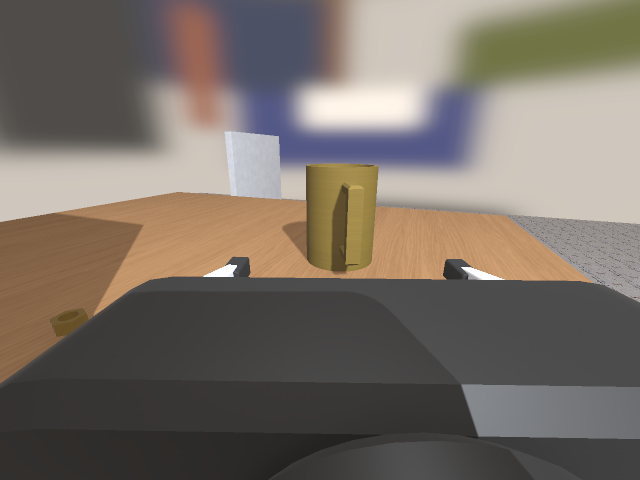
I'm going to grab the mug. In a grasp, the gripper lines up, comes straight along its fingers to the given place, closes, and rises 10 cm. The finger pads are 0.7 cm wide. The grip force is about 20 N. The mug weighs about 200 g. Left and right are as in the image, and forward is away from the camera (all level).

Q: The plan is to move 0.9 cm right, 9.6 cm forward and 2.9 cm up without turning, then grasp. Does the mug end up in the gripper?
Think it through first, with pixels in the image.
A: Open fingertips: (287, 185) and (408, 186)
Their height above the table: 8.0 cm
Way in: clear.
The fingers overlap it by 2.2 cm from their tips.
Width at the pads: 1.2 cm
Once gripped, the pads press on it head-on.
Weight: about 200 g
Center of mass: (341, 221)
The pads can hold that.
Answer: Yes.
